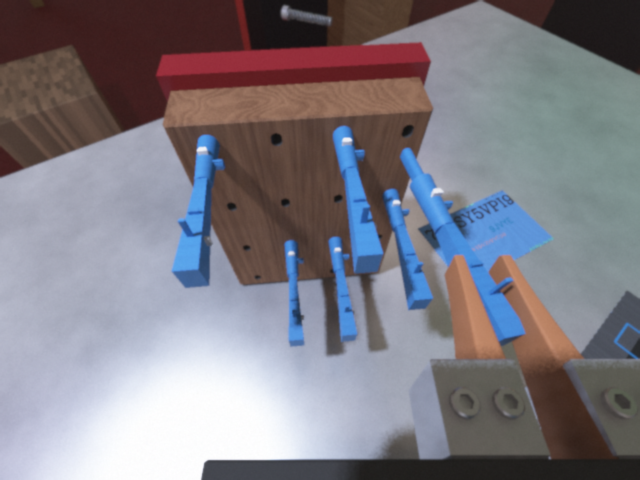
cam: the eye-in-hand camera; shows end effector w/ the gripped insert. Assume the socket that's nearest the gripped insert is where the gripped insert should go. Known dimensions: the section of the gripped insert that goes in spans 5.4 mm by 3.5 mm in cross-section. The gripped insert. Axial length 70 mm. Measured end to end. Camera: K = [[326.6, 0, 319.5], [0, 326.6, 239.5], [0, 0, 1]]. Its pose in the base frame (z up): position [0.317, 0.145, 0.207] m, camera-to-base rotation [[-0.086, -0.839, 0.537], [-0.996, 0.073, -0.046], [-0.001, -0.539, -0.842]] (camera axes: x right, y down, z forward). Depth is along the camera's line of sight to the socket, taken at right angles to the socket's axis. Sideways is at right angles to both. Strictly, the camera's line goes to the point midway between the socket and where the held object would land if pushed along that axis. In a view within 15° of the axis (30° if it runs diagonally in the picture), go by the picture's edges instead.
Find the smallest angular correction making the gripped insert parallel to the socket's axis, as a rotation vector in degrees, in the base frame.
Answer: [0, 0, -7]
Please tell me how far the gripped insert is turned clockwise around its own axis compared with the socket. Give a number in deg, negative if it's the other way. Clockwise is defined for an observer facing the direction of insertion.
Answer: 8
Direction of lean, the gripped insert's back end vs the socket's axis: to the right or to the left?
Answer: Right
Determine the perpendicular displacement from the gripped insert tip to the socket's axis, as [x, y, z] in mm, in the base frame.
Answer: [0.0, -3.4, 0.7]
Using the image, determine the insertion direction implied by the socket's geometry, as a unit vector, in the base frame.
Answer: [1.00, 0.01, 0.00]
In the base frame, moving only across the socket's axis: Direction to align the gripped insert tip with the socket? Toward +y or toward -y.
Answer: -y
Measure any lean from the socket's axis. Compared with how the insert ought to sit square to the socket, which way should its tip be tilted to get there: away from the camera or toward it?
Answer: Away from the camera
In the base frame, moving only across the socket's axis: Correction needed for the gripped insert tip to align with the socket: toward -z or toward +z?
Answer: +z
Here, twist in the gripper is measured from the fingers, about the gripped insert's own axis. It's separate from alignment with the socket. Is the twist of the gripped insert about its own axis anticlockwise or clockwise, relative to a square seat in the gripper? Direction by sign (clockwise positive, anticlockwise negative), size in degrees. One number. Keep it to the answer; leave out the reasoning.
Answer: 8
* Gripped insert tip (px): (405, 153)
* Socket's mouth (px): (407, 131)
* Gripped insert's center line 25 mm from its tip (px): (432, 205)
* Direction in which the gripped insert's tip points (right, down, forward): [-0.22, -0.82, 0.52]
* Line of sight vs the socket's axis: 43°
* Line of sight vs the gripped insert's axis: 50°
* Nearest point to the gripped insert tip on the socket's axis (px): (414, 151)
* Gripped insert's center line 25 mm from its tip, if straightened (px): (423, 206)
